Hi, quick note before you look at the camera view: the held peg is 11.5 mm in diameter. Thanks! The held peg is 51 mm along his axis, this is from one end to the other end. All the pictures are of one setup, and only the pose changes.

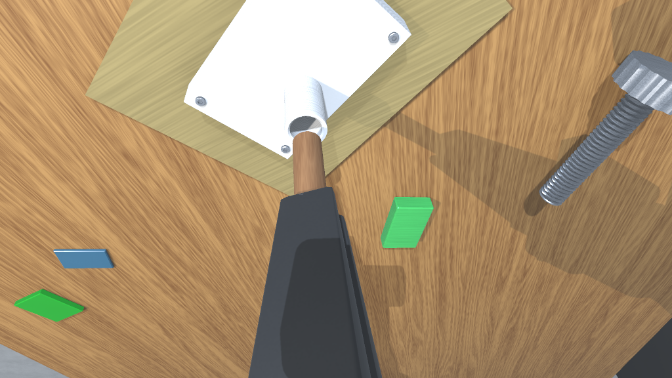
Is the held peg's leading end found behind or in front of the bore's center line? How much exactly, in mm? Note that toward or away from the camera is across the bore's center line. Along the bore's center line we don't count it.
0 mm
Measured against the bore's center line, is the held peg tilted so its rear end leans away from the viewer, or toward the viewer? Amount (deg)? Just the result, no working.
0.0°
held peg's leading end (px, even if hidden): x=306, y=141
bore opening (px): x=306, y=130
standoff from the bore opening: 7 mm

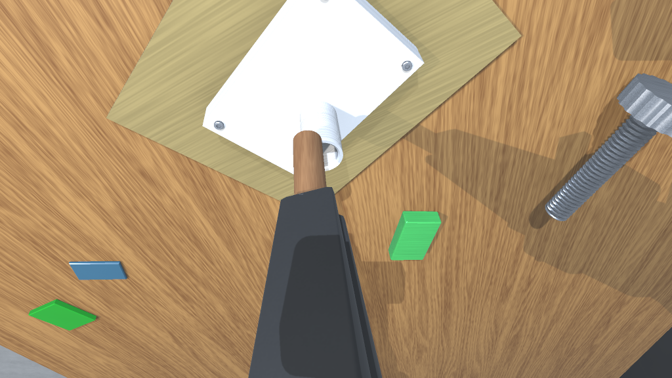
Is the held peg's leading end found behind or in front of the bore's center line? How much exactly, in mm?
in front, 12 mm
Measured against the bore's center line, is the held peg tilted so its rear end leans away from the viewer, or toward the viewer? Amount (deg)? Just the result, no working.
away, 0.8°
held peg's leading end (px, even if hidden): x=307, y=139
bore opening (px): x=322, y=156
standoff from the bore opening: 3 mm

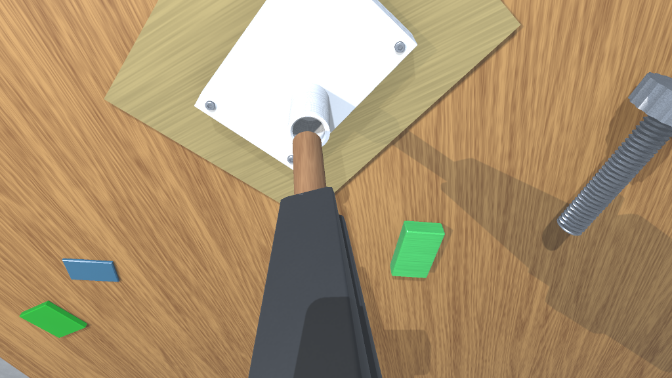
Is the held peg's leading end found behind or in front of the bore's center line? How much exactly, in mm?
0 mm
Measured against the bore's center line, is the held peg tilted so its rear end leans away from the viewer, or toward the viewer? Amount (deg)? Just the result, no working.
away, 6.6°
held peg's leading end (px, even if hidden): x=306, y=141
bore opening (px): x=308, y=132
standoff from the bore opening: 6 mm

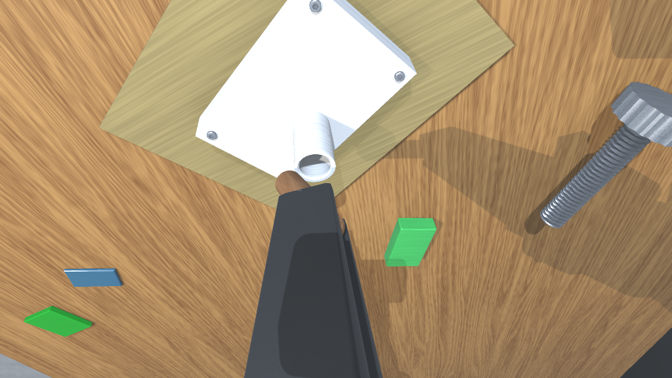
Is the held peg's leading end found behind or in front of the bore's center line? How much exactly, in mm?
behind, 4 mm
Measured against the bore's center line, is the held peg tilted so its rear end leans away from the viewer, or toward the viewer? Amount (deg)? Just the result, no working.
toward, 27.1°
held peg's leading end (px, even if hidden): x=288, y=182
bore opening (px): x=315, y=167
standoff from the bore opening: 5 mm
